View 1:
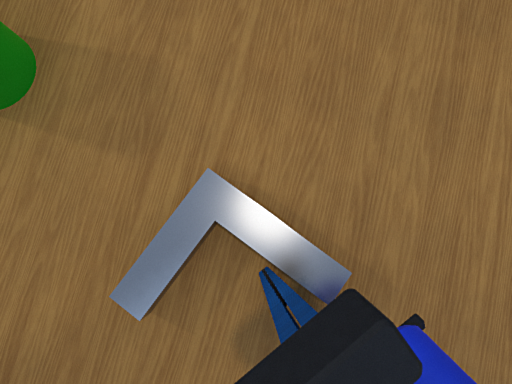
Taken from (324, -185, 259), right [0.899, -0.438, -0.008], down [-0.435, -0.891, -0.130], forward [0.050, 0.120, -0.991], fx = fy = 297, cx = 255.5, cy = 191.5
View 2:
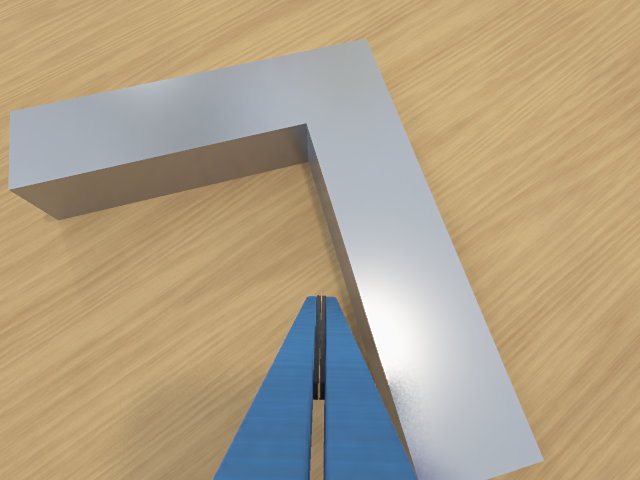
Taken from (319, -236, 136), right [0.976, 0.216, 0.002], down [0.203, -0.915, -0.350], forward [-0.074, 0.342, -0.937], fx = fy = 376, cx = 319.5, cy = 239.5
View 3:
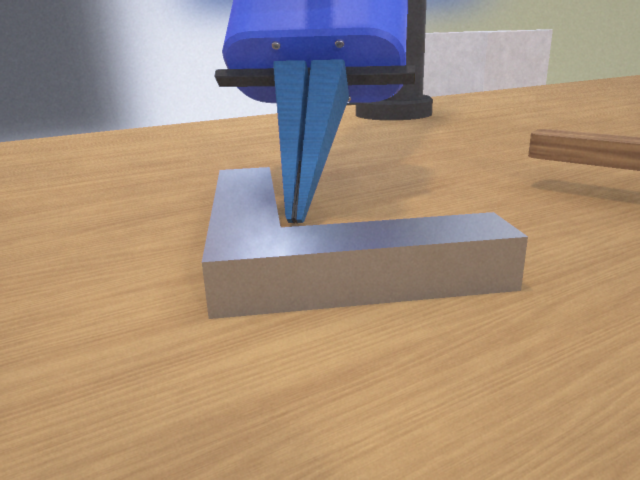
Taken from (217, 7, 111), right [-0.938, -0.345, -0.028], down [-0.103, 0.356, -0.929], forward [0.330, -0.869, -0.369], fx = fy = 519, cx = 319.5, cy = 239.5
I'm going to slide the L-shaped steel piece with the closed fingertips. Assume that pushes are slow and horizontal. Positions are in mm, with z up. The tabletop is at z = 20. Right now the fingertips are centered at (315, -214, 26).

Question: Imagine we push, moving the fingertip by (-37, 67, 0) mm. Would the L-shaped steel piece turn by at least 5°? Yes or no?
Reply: No
